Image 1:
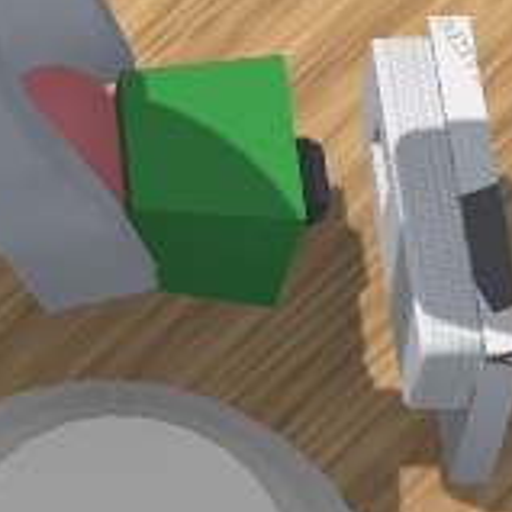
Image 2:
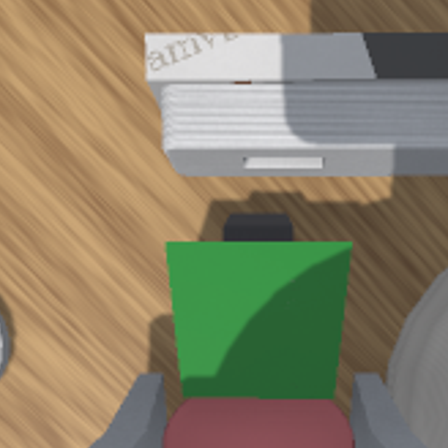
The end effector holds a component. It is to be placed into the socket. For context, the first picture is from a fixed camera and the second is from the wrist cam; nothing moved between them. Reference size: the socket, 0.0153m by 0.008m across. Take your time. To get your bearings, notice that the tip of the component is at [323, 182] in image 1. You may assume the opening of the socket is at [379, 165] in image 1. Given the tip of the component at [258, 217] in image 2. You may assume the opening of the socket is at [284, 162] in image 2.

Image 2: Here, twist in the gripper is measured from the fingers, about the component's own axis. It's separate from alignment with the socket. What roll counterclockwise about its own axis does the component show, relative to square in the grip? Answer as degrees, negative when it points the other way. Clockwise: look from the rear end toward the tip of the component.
0
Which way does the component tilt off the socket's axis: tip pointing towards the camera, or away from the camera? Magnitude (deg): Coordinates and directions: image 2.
5 degrees away
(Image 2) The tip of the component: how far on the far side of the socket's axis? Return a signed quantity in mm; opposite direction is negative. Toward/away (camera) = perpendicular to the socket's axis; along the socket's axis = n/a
+12.3
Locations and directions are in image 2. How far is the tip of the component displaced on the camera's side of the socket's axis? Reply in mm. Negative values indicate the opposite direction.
-12.3
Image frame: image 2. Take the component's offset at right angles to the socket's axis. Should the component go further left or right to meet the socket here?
right
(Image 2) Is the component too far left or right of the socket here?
left
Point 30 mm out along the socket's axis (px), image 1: [212, 169]
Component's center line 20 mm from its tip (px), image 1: [215, 179]
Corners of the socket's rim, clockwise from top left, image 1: [377, 117], [388, 188], [382, 213], [371, 142]
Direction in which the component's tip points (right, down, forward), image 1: [0.99, 0.03, 0.10]
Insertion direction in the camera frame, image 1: [1.00, -0.02, 0.04]
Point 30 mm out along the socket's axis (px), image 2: [283, 320]
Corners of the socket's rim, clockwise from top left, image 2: [243, 157], [326, 156], [322, 167], [244, 168]
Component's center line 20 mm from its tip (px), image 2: [258, 311]
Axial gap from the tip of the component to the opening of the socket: 8.0 mm
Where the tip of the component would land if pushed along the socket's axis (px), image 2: [258, 178]
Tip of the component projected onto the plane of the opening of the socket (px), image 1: [367, 181]
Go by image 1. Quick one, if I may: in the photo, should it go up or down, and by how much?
Up, 2.8 mm
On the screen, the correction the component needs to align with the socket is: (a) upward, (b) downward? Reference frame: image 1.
(a) upward
